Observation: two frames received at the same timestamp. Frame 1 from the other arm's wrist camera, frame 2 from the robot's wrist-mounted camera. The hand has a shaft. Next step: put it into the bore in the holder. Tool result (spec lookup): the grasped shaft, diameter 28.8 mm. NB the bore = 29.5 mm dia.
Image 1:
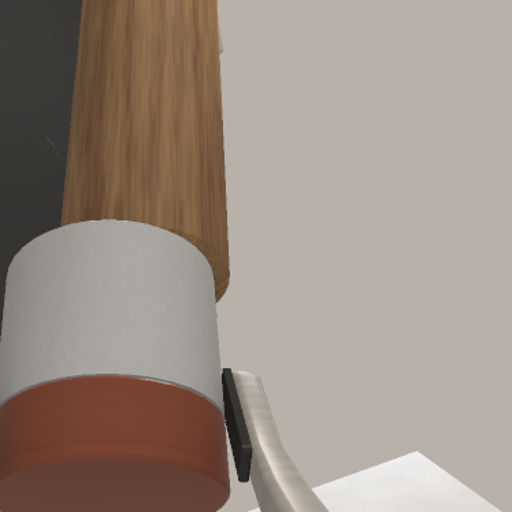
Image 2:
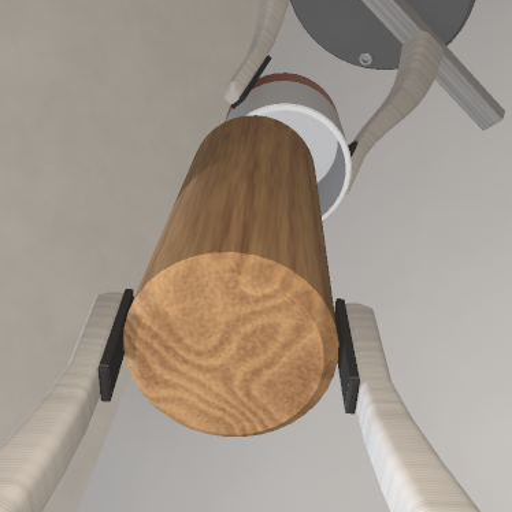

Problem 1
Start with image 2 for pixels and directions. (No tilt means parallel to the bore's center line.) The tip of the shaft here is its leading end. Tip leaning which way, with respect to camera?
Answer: Away from the camera.
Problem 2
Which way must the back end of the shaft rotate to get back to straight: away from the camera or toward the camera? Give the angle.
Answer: Away from the camera, 2°
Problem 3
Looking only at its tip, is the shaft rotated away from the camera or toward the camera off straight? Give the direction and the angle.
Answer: Away from the camera, 2°
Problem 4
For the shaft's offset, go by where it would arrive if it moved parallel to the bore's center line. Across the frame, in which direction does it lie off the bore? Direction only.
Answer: left
